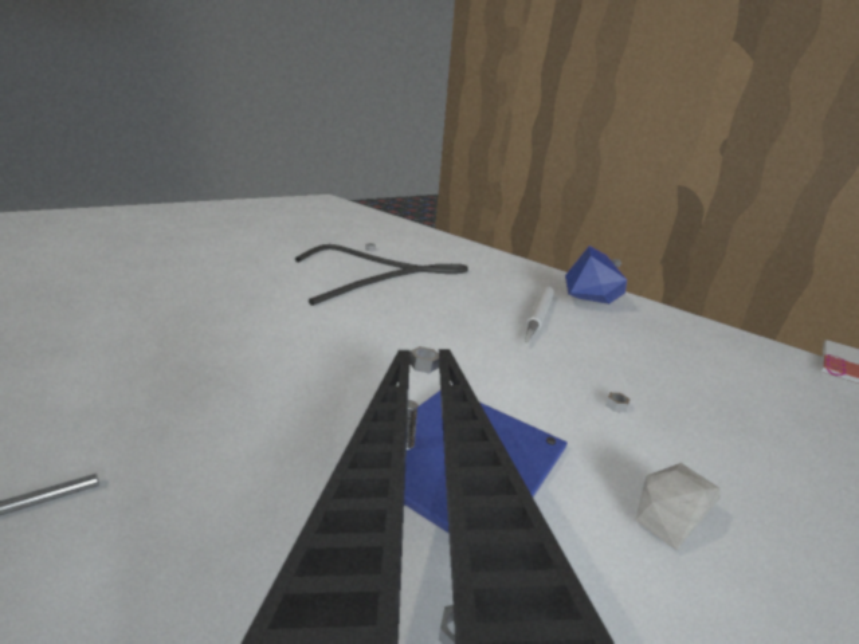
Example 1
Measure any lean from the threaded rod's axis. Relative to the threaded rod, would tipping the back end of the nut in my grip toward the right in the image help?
No

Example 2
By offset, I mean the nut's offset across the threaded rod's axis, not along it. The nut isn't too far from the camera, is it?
Yes, it is.

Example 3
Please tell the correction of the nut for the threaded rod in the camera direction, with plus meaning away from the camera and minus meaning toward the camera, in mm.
-3 mm

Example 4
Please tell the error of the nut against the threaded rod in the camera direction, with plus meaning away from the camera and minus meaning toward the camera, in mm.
+3 mm

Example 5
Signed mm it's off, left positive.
-4 mm
